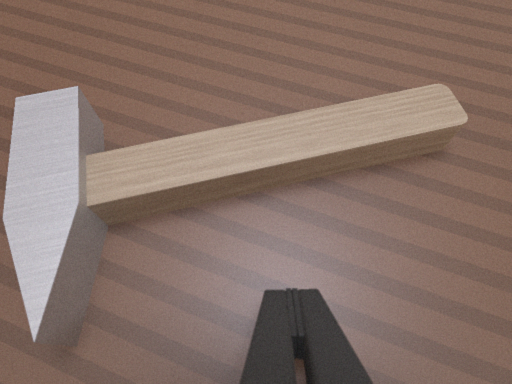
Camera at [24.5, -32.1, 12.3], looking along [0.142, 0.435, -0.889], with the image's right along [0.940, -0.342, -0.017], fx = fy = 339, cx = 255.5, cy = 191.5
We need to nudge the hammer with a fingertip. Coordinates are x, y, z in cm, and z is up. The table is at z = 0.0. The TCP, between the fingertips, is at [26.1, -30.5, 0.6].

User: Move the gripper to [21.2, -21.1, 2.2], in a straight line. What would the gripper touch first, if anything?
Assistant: The hammer

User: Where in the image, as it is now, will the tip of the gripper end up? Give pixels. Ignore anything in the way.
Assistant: [87, 103]
